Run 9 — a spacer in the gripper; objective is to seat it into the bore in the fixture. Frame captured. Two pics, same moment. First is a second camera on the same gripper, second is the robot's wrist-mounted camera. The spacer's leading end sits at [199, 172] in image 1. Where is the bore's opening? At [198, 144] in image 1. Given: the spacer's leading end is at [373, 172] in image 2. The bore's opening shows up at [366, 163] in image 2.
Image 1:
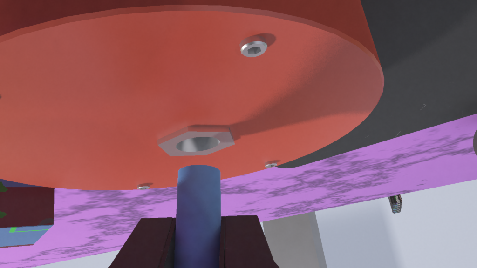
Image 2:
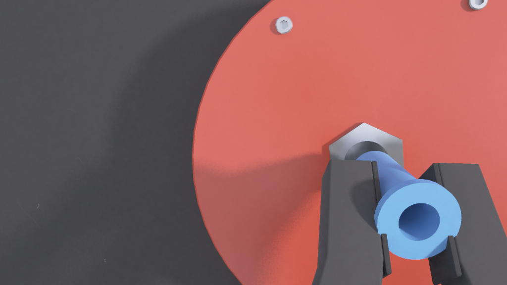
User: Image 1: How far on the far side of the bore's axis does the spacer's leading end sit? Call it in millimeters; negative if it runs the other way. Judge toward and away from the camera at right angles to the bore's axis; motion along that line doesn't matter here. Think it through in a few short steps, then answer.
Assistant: Image 1: tip at [199, 172], bore at [198, 144]
Image 2: tip at [373, 172], bore at [366, 163]
Let g be the gap along the axis, d the offset away from image 1's camera, and s the offset to the right in image 1
s ≈ -0.5 mm
In image 1 it looks 7.3 mm out along the axis: 0.95 g + 0.32 d = 7.3
In image 2 it looks 2.8 mm out along the axis: 0.23 g - 0.67 d - 0.7 s = 2.8
Solving: g = 8.0 mm, d = -0.9 mm
Answer: -0.9
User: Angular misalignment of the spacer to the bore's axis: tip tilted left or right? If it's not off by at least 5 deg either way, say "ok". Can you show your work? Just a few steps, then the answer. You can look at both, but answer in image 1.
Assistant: Tip at [199, 172]
20 mm back along its center line: [197, 251]
If it were straight, that would be at [208, 251]
The difference has a component of 10.6 px left
At about 4.16 px/mm, that's 10.6 / 4.16 = 2.5 mm
Its back end leans asin(2.5 / 20) = 7° that way, so its tip points right
Answer: right
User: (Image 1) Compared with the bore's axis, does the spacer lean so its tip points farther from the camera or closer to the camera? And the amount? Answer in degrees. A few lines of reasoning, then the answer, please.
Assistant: If it were straight, the spacer would be seen about 76° from end-on
It's seen about 70° from end-on
Its back end leans 76 - 70 = 6° closer to the camera, so its tip points farther from the camera
Answer: farther, 6 deg
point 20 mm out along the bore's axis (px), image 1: [206, 218]
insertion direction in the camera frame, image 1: [-0.15, -0.93, 0.33]
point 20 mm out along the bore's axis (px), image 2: [380, 179]
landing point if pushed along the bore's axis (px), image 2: [368, 166]
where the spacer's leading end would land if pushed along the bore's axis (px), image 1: [196, 143]
